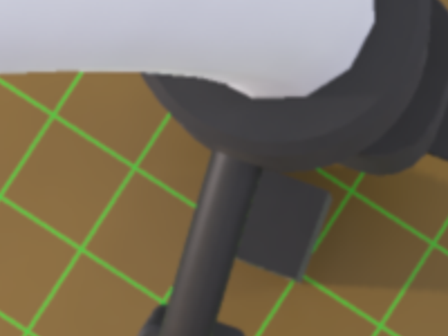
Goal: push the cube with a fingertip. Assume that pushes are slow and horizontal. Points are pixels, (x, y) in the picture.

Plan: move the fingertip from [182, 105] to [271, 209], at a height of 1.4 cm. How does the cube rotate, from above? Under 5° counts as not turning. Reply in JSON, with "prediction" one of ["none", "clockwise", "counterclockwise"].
{"prediction": "clockwise"}
